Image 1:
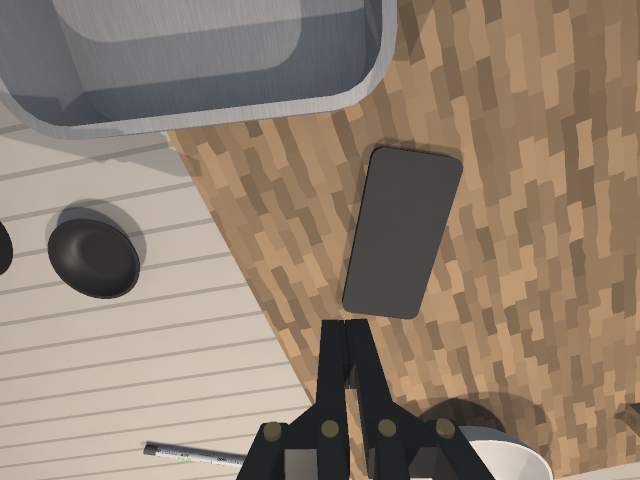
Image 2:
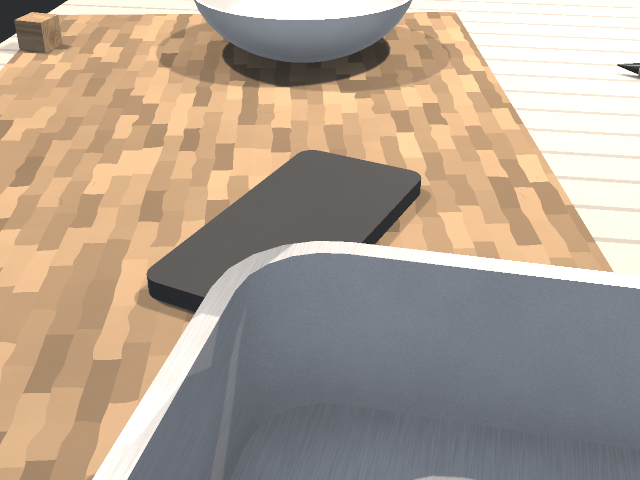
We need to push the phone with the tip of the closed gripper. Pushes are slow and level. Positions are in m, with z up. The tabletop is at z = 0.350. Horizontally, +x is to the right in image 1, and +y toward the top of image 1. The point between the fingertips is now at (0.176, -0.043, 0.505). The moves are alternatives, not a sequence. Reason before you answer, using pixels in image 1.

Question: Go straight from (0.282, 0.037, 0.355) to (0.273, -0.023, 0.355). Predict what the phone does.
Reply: Center of mass: (396, 241)
Path: (468, 123) to (445, 198)
Looking along the push, its line passes 0.033 m left of the center of mass.
Pushing on the left turns it clockwise.
Answer: It slides, and turns clockwise by about 10° (seen from above).

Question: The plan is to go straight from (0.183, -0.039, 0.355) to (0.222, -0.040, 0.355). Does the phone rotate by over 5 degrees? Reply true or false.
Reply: Center of mass: (396, 241)
Path: (340, 217) to (383, 217)
Looking along the push, its line passes 0.022 m left of the center of mass.
Pushing on the left turns it clockwise.
Answer: true
